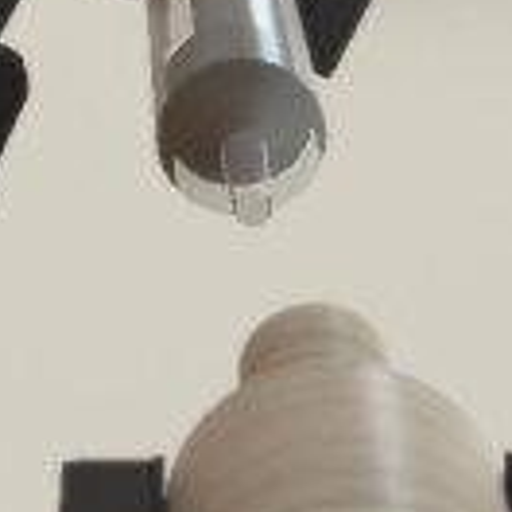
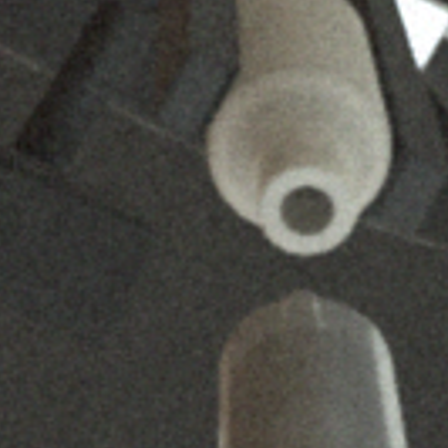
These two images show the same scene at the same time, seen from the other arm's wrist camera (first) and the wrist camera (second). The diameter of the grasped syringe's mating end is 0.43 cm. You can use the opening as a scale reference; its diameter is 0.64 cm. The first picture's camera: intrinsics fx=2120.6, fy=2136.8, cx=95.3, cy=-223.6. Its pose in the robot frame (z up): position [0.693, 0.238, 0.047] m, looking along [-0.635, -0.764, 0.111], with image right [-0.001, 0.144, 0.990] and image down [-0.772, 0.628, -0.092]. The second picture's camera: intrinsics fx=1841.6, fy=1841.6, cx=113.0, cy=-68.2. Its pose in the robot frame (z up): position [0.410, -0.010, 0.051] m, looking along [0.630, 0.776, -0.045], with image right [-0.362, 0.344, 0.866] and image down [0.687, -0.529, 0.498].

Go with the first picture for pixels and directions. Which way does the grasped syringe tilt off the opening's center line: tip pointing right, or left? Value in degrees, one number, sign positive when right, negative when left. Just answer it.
2
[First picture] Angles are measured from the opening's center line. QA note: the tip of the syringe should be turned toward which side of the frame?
Left
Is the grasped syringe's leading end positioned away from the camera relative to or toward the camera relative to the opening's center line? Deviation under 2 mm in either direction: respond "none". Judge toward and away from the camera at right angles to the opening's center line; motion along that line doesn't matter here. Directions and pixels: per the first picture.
none
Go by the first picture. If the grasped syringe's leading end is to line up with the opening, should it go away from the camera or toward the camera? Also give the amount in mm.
1.0 mm toward
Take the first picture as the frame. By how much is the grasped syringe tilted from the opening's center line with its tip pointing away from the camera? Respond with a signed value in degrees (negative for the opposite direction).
-1
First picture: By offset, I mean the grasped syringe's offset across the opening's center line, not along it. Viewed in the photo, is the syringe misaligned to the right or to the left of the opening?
Left
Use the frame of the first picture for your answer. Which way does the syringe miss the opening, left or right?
left
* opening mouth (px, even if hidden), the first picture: (314, 368)
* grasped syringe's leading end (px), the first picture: (252, 209)
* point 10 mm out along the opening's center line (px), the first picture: (304, 297)
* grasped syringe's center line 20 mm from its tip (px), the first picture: (237, 110)
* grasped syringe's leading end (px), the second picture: (300, 304)
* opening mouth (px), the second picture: (307, 210)
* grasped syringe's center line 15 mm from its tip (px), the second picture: (306, 378)
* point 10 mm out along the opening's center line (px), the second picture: (312, 251)
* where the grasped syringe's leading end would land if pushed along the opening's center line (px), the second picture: (287, 189)
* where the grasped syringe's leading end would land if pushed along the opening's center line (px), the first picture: (270, 384)
